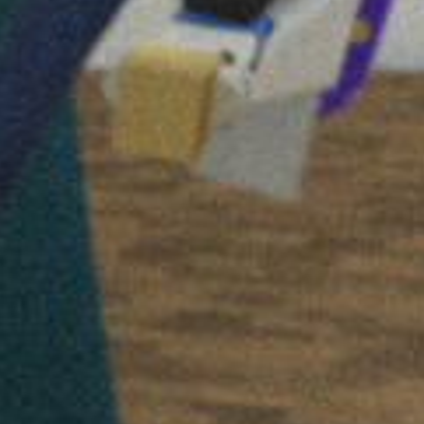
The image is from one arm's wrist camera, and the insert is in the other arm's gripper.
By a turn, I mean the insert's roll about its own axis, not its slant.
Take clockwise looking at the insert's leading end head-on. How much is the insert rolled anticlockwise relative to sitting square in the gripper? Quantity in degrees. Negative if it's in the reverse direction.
5
